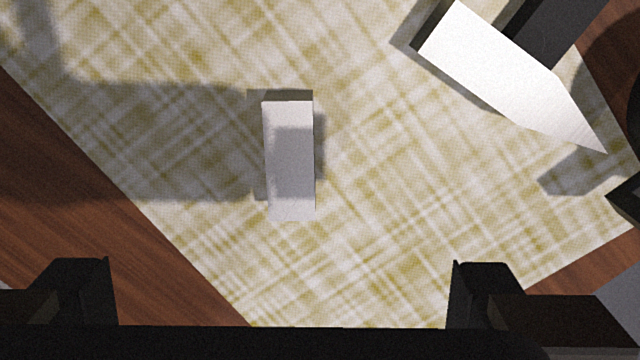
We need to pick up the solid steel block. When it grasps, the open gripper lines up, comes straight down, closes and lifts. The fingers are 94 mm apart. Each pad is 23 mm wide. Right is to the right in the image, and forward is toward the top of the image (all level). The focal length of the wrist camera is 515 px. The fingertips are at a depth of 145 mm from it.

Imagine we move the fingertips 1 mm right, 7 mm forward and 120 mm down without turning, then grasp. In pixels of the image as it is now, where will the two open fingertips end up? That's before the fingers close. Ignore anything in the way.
(205, 141) and (396, 143)

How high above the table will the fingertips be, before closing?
6 mm

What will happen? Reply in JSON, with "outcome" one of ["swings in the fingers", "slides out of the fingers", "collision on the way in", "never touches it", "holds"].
{"outcome": "holds"}

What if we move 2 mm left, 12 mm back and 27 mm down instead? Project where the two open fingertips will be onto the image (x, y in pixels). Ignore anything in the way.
(143, 275) and (421, 278)

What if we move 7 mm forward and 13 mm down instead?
(126, 246) and (441, 249)

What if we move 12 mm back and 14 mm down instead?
(136, 299) and (435, 302)

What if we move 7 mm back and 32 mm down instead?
(152, 254) and (425, 257)
